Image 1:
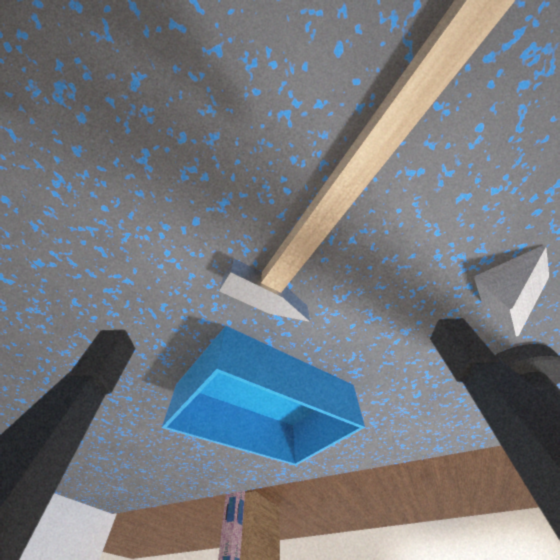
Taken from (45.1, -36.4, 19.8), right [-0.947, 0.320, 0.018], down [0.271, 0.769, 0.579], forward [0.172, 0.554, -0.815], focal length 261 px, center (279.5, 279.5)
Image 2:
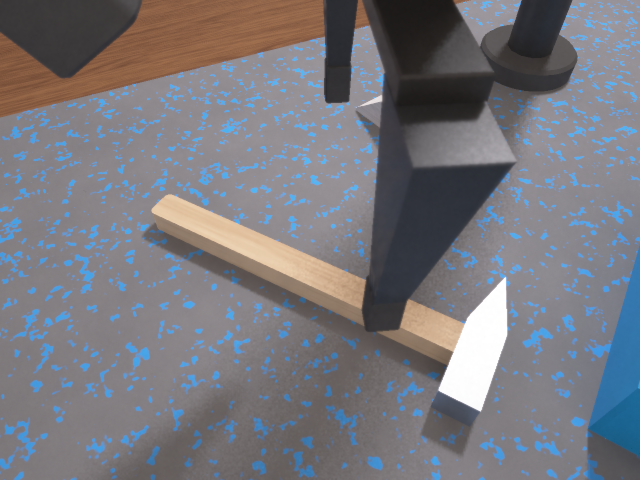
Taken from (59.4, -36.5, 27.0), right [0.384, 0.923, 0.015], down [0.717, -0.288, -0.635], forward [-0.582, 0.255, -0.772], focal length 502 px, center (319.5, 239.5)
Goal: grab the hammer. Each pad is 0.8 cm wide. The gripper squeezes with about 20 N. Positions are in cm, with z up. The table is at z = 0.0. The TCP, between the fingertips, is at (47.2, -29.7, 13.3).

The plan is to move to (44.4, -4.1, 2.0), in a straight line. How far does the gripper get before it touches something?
About 21.2 cm
